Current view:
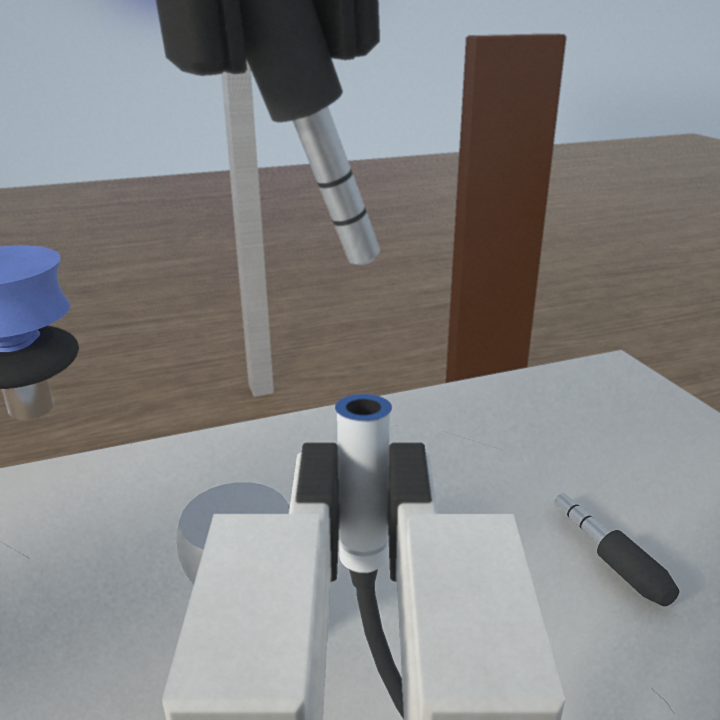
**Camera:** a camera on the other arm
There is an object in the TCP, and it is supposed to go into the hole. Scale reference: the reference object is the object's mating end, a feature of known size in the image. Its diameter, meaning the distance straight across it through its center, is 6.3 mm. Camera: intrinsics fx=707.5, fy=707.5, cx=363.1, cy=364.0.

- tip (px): (365, 258)
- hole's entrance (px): (363, 407)
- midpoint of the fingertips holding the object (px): (276, 62)
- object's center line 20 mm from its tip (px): (328, 160)
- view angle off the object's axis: 62.8 degrees
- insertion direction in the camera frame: [0.00, 0.91, 0.42]
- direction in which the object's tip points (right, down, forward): [0.32, 0.75, 0.57]
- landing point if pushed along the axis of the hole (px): (365, 390)

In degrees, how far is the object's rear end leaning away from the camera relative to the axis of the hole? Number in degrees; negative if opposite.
-12.8

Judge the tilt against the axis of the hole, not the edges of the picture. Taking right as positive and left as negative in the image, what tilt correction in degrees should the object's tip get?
-18.8°

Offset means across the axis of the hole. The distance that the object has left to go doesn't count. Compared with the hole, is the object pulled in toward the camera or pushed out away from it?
Pushed out
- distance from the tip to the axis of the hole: 7 mm
